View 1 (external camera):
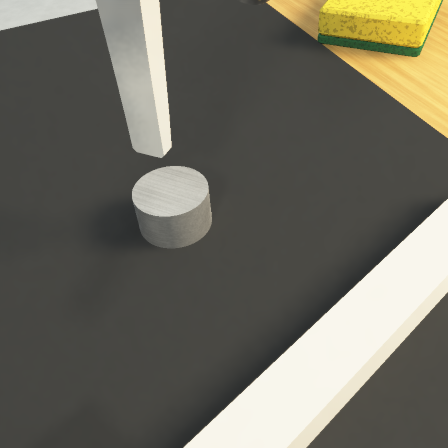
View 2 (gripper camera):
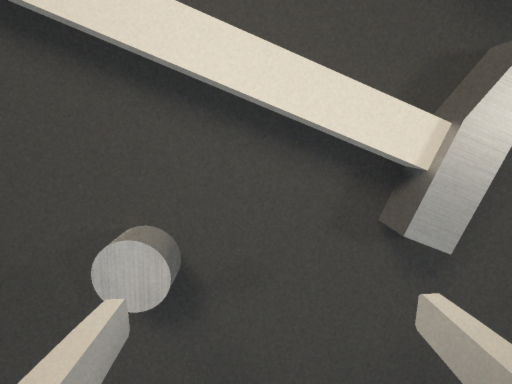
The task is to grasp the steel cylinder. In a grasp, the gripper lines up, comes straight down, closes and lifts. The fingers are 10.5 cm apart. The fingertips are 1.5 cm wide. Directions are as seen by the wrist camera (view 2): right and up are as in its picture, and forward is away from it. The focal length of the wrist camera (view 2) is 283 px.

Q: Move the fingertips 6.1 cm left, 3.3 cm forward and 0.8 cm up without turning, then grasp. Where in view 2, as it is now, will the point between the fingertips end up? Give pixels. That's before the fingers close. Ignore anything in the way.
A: [142, 266]

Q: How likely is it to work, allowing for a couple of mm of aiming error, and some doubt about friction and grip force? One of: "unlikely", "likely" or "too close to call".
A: likely

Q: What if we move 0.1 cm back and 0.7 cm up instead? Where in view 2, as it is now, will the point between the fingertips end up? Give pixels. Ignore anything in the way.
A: [275, 294]

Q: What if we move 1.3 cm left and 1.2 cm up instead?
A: [240, 279]
